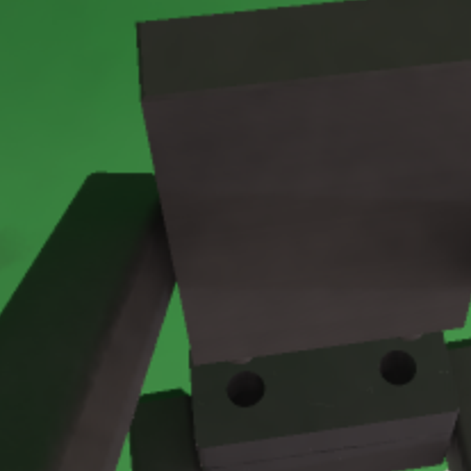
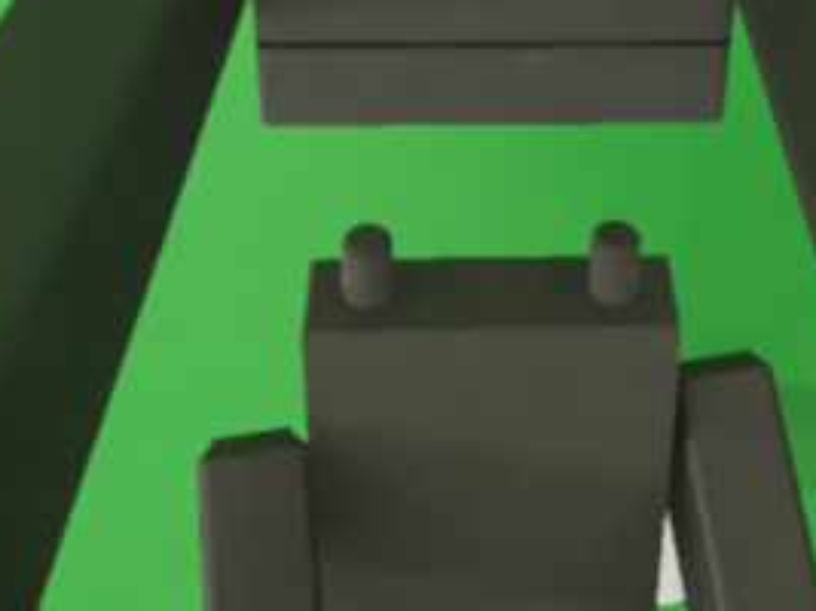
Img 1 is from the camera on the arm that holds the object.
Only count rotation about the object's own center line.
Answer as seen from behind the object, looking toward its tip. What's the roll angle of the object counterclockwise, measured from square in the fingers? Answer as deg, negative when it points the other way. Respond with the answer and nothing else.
10
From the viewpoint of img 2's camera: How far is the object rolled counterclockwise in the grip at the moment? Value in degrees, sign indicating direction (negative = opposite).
-10
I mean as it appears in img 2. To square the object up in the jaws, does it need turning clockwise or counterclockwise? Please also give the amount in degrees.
Counterclockwise, 10 degrees
